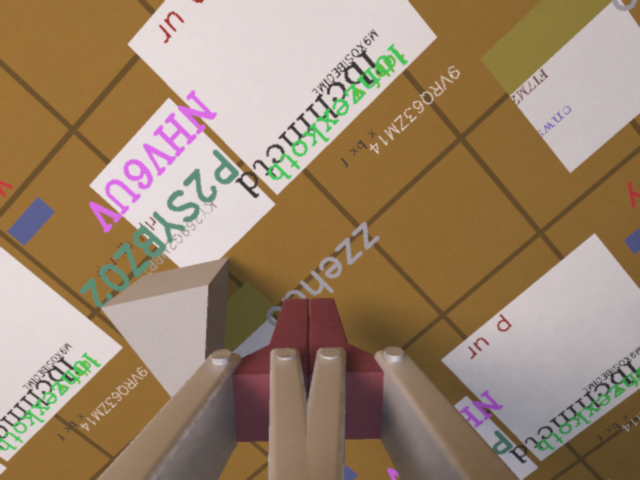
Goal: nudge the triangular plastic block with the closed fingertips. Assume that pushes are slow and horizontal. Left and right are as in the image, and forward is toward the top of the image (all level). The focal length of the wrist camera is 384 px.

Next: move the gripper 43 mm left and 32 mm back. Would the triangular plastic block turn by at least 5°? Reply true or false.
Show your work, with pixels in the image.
The push goes from [309, 322] to [192, 404].
In the image, it goes mostly left.
The center of mass is at [186, 323]. Projected to the push's height, it's at [178, 335].
The push's line passes below the center of mass.
Pushing left, below the center of mass, turns it clockwise.
Answer: true

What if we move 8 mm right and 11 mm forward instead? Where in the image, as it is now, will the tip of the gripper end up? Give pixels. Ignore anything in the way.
[333, 293]

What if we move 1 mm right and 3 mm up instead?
[313, 326]

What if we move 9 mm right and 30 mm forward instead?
[335, 237]

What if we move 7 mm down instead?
[309, 314]

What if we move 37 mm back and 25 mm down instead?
[310, 376]

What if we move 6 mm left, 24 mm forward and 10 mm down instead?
[291, 248]
